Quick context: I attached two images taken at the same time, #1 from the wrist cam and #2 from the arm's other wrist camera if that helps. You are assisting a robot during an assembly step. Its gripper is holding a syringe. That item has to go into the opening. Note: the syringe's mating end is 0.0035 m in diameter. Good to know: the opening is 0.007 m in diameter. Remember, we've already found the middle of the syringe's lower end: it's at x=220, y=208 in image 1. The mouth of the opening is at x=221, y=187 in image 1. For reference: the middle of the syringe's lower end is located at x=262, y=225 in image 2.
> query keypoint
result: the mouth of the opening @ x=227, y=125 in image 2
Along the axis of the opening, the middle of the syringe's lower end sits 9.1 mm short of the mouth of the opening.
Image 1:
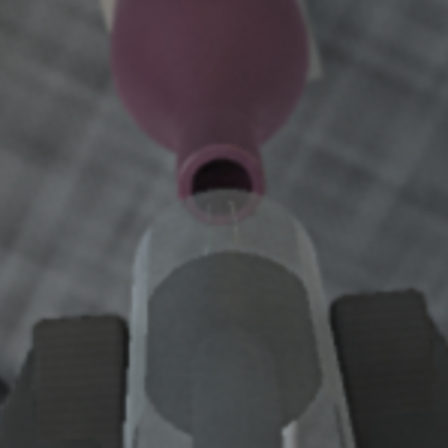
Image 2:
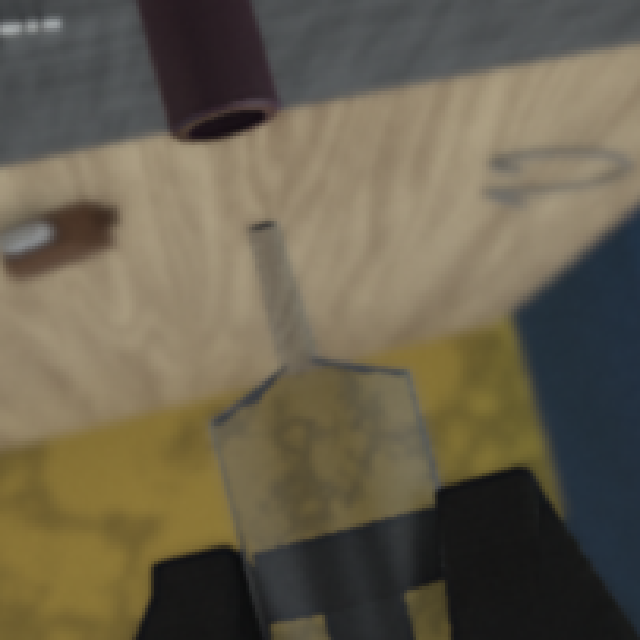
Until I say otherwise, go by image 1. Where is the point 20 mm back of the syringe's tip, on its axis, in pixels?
x=227, y=296

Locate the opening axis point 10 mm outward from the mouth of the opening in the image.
x=224, y=224

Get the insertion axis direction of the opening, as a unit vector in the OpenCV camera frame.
[0.03, -0.34, 0.94]

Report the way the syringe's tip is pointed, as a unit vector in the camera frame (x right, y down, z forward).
[0.03, -0.35, 0.94]

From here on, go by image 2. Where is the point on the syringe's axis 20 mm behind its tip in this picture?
x=322, y=451

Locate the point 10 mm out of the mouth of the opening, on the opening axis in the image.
x=256, y=234

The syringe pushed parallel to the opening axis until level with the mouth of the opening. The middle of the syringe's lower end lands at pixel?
x=235, y=126

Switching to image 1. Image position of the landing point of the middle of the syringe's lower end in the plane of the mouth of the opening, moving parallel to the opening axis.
x=217, y=175

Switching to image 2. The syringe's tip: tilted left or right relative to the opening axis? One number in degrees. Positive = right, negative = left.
0

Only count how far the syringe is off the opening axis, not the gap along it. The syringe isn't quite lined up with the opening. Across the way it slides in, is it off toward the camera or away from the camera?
away
